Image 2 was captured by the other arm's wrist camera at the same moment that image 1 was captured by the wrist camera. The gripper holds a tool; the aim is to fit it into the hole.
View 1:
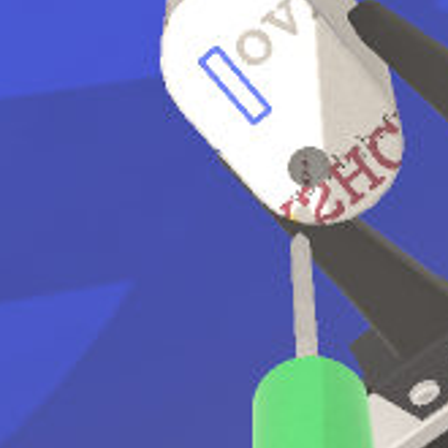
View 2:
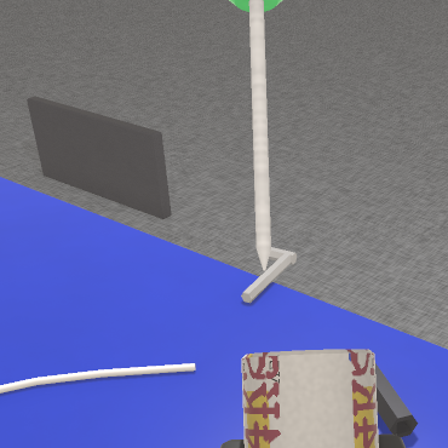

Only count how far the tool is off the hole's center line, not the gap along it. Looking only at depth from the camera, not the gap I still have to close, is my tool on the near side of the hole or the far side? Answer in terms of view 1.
It's on the far side.
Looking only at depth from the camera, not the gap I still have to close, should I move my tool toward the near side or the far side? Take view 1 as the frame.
Toward the near side.
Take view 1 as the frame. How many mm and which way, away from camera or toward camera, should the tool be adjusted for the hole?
3 mm toward the camera.
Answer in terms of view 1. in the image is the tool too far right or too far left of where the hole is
too far left
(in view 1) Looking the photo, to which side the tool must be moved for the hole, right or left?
Right
